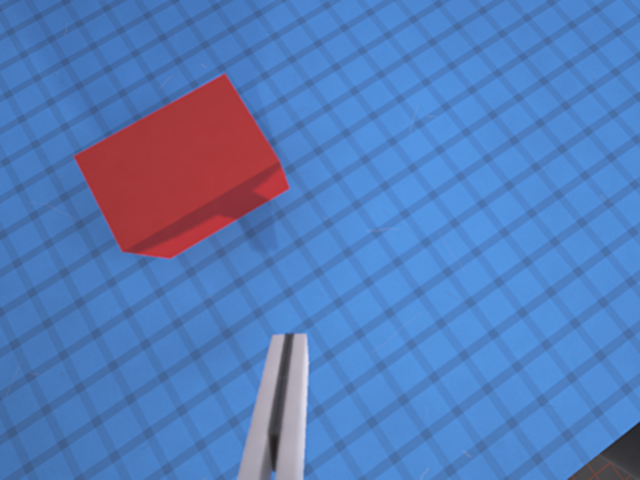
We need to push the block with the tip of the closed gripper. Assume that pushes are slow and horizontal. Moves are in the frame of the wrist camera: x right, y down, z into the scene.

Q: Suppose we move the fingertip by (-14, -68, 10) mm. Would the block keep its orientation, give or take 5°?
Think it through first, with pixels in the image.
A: The push goes from (290, 347) to (250, 123).
In the image, it goes mostly up.
The center of mass is at (195, 174). Projected to the push's height, it's at (185, 166).
The push's line passes right of the center of mass.
Pushing up, right of the center of mass, turns it counterclockwise.
Answer: No.
